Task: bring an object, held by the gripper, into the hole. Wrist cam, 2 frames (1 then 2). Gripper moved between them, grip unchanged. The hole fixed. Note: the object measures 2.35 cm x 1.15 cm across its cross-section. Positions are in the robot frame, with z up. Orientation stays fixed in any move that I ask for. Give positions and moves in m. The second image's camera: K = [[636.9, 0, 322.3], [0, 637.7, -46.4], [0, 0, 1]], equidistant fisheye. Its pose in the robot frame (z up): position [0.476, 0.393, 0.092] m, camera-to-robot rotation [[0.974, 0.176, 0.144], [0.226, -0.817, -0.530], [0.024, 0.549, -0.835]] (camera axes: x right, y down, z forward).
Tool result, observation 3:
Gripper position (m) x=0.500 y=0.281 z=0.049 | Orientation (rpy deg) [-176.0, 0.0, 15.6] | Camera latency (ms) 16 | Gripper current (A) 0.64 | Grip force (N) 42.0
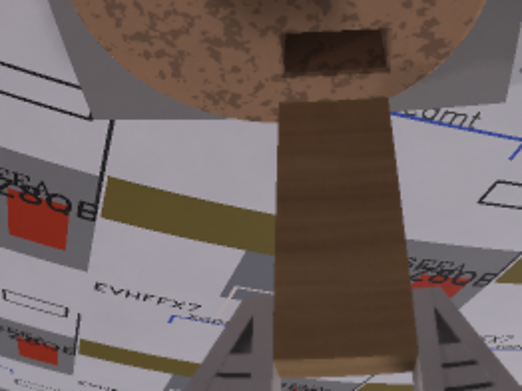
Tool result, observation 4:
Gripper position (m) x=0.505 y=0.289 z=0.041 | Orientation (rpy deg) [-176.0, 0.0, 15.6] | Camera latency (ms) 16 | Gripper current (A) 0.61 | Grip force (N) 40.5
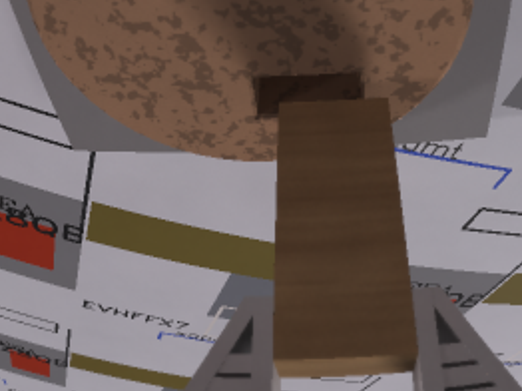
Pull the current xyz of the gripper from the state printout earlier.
x=0.505 y=0.289 z=0.041

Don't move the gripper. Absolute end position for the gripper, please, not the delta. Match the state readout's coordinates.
x=0.505 y=0.289 z=0.041
